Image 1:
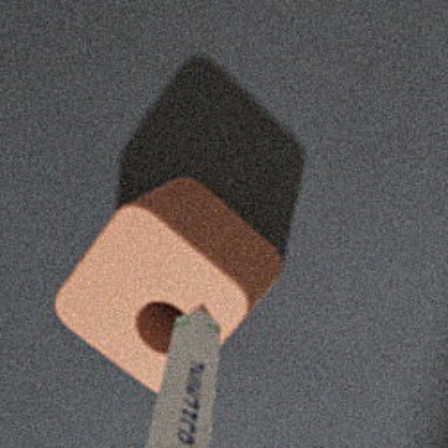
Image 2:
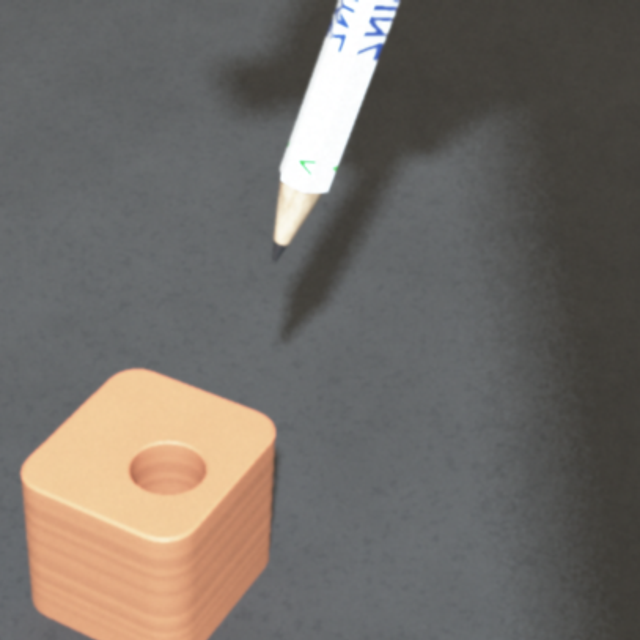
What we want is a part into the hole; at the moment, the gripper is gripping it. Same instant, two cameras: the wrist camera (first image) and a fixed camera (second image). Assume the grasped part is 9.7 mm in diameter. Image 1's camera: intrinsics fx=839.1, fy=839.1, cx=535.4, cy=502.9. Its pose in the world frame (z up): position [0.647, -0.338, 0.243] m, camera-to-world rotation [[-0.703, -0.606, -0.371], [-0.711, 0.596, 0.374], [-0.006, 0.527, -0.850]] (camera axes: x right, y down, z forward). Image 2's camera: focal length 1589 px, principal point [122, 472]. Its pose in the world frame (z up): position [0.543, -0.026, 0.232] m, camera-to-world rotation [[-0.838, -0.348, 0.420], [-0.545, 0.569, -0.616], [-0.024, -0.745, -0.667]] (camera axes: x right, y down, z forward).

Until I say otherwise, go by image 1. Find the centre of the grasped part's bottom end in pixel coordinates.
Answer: [202, 305]
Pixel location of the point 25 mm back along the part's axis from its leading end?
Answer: [195, 347]
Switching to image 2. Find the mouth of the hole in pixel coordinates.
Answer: [167, 467]
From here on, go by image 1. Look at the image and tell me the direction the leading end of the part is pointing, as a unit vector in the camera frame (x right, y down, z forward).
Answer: [-0.27, -0.51, 0.82]
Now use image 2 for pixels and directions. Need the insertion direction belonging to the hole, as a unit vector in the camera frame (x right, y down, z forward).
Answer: [0.02, 0.75, 0.67]
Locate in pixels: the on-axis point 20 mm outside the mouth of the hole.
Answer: [167, 383]
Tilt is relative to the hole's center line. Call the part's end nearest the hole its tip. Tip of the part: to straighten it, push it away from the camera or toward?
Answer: Away
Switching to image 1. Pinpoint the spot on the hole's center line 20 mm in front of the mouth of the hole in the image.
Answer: [132, 357]
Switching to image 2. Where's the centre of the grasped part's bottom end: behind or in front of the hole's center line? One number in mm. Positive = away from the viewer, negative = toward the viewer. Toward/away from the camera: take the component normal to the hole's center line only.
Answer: 22.6
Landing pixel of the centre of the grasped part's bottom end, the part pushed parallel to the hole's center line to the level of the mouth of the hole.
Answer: [268, 393]
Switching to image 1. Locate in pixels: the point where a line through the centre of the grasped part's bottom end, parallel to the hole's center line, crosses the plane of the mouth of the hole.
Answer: [246, 264]
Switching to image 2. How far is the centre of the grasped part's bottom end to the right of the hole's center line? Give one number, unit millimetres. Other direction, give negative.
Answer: 18.9
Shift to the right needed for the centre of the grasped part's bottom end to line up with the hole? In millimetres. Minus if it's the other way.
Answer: -18.9
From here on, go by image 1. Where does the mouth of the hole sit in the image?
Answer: [164, 328]
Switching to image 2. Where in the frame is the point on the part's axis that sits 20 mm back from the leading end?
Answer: [309, 164]
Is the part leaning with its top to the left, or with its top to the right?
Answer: Top to the right
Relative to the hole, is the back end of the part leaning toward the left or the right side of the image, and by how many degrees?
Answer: Toward the right side, 16 degrees
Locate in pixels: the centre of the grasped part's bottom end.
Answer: [274, 260]
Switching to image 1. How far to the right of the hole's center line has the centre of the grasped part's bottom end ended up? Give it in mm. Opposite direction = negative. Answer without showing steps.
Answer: 24.3
